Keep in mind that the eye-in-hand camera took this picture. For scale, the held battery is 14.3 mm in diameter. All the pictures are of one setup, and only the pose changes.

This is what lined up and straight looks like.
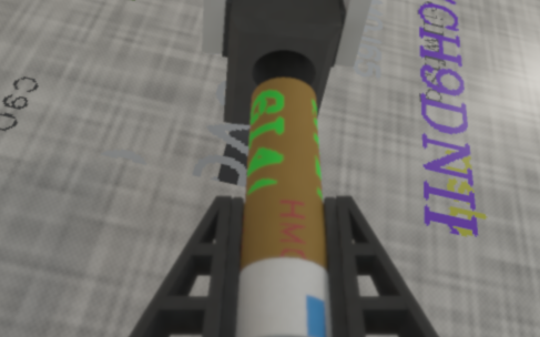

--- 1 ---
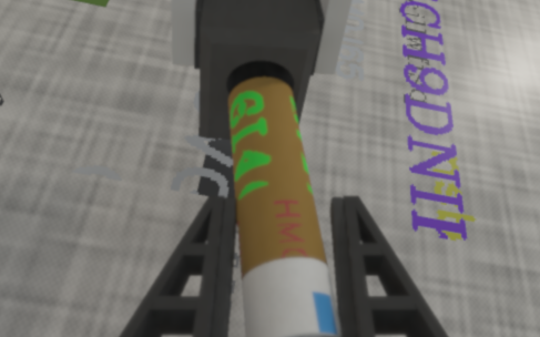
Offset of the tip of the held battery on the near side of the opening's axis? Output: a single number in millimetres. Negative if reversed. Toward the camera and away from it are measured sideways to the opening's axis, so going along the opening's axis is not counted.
-2
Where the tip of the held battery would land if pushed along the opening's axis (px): (260, 92)

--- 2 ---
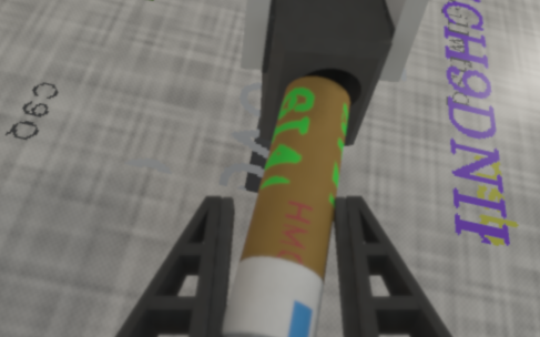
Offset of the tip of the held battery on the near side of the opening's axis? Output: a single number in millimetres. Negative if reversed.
0
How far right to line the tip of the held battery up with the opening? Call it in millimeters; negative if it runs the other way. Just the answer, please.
+2
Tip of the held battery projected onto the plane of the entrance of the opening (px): (316, 91)

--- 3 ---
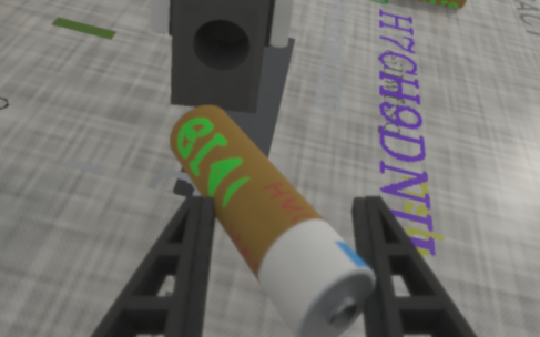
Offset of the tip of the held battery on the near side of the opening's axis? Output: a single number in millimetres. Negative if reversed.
-9
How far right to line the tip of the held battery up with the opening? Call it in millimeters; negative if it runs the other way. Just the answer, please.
0
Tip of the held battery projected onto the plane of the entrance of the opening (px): (214, 72)

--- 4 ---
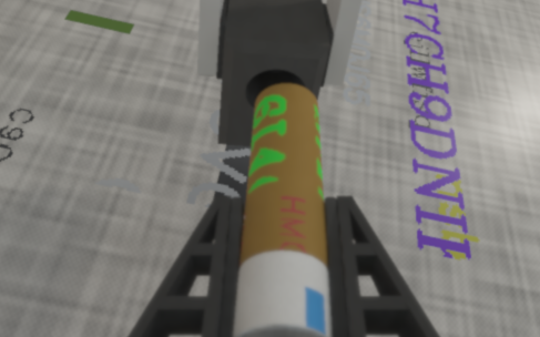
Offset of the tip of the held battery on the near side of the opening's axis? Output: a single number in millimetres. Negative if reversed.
+4
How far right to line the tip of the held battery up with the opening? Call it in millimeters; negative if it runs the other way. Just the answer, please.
-2
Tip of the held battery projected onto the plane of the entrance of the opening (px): (285, 79)

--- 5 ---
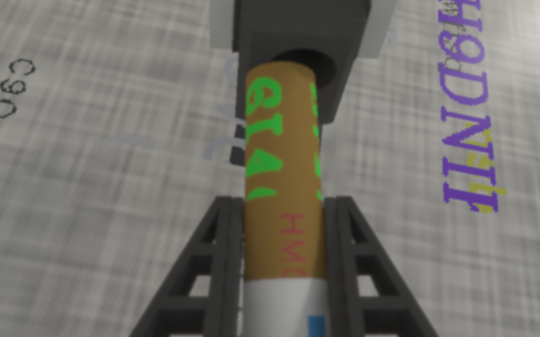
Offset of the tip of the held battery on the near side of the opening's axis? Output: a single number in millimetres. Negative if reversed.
0
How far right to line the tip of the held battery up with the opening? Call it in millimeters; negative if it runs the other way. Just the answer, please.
+4
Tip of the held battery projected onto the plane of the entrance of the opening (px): (280, 71)

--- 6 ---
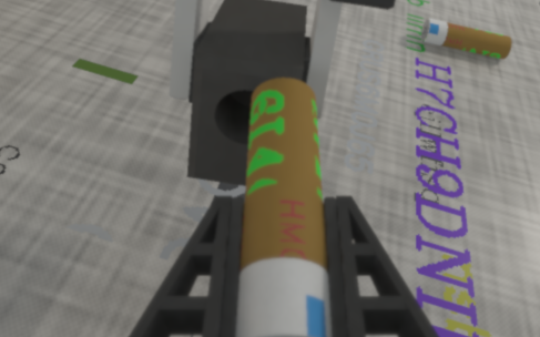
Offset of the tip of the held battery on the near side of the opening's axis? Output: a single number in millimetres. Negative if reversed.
+8
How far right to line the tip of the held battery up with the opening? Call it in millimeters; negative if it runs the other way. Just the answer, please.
-8
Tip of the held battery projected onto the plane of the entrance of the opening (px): (284, 94)
